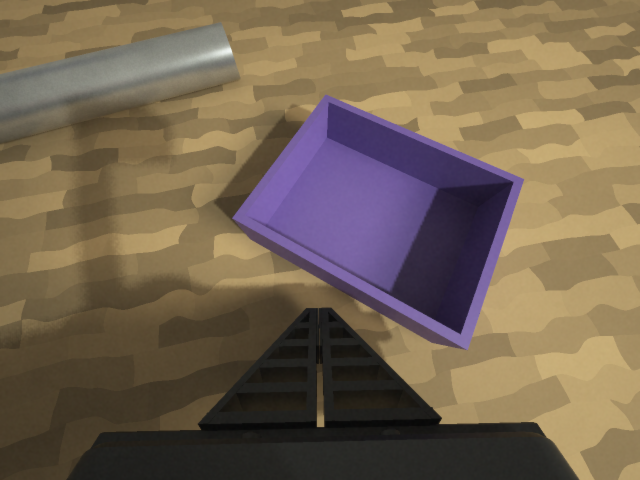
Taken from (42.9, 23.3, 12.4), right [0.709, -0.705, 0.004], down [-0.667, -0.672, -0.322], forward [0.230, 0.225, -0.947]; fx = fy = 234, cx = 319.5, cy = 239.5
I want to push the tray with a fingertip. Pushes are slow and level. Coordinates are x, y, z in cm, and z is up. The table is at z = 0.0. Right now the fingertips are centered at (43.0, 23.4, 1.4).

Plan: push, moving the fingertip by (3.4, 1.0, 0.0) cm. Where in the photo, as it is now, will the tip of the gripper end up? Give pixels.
(353, 250)

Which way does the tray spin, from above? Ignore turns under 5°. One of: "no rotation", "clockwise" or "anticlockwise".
no rotation

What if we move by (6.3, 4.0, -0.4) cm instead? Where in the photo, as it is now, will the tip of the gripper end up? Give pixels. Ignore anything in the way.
(347, 180)

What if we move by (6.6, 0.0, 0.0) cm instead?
(410, 221)

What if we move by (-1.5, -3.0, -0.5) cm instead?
(342, 396)
